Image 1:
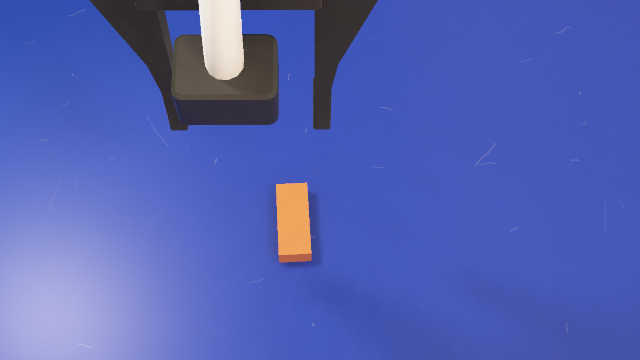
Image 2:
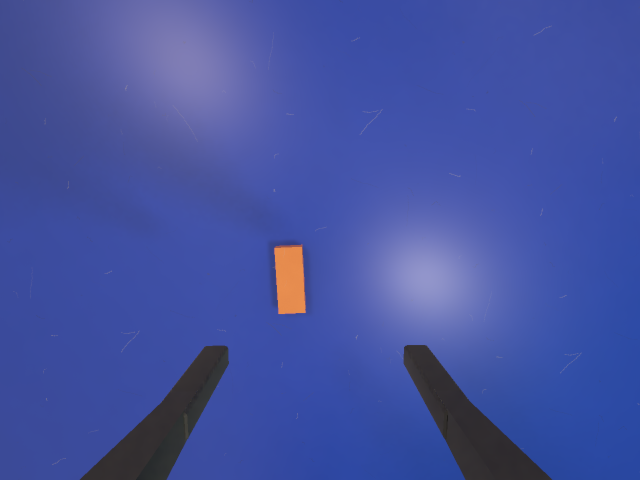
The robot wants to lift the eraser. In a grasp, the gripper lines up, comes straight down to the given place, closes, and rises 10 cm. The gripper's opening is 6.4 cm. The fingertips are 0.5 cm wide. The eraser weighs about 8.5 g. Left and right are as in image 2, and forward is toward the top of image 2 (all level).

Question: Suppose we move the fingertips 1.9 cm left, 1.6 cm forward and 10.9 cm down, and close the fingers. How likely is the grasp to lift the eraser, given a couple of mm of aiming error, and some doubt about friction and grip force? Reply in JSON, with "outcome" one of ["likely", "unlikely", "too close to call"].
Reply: {"outcome": "too close to call"}

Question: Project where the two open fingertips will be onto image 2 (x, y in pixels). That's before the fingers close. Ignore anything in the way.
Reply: [246, 257] and [334, 257]

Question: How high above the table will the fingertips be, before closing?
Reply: 1.0 cm
